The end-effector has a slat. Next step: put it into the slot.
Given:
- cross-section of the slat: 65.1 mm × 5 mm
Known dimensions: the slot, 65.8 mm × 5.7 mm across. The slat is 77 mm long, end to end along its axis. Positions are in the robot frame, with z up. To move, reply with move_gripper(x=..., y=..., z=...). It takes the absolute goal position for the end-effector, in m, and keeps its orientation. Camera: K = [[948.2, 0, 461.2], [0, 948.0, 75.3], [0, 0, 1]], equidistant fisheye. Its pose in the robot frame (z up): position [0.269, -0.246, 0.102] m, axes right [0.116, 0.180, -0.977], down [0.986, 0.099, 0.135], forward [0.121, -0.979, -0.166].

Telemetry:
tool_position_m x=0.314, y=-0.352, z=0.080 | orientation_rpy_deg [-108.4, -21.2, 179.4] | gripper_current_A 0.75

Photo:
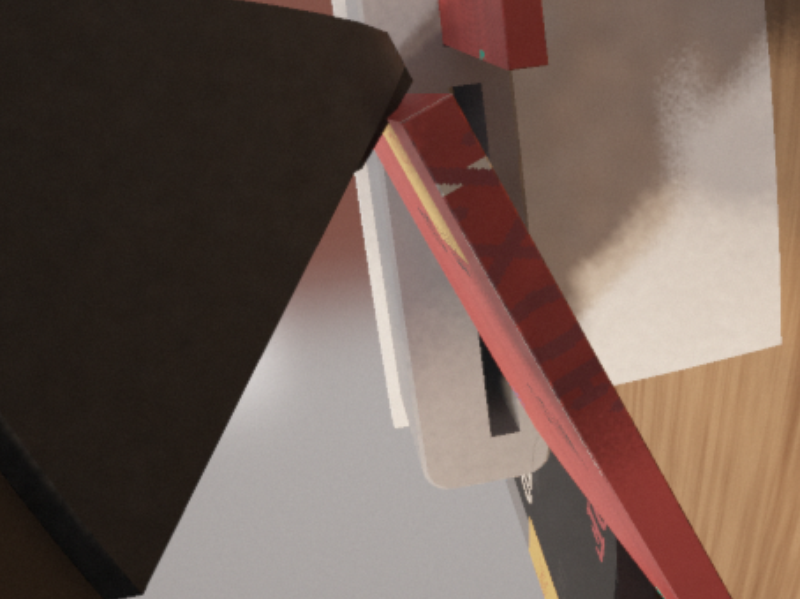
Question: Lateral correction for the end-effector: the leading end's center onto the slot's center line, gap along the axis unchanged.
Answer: move_gripper(x=0.317, y=-0.352, z=0.075)

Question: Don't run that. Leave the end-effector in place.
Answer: move_gripper(x=0.314, y=-0.352, z=0.080)
